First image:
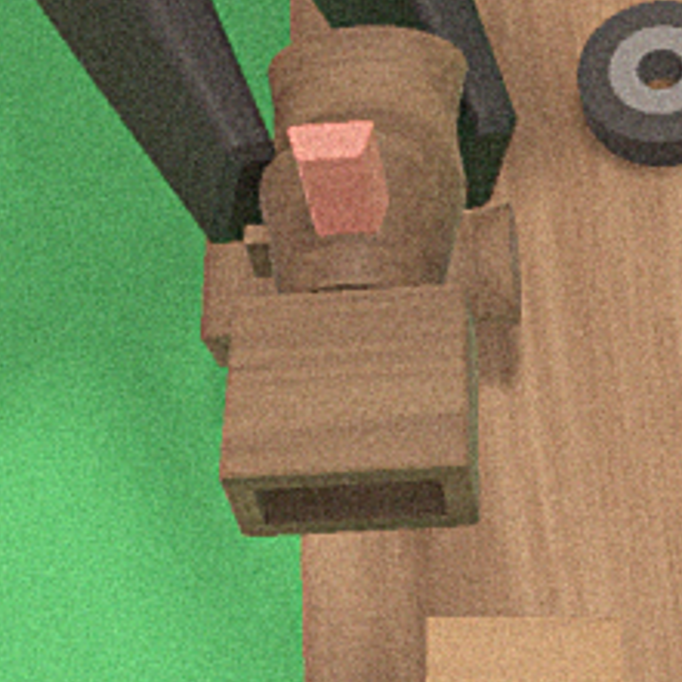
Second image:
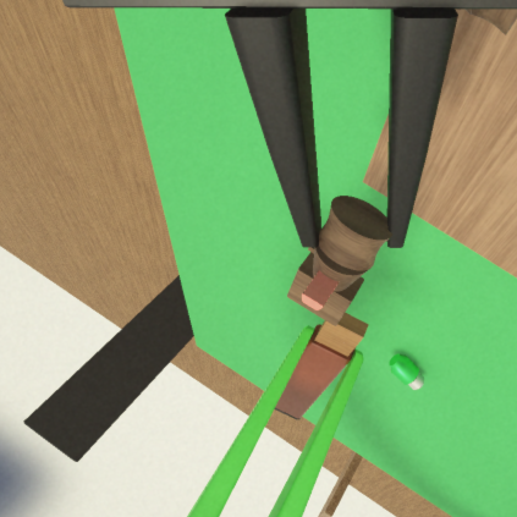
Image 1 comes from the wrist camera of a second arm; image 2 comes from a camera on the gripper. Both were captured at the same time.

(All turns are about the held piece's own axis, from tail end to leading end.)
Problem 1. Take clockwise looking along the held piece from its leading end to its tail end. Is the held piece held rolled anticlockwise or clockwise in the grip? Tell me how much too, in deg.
Anticlockwise, 23.2°

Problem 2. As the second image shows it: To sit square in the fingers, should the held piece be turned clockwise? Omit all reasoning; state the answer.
No

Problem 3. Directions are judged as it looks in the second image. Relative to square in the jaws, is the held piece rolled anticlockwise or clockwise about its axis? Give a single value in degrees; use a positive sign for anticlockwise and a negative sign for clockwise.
-23.2
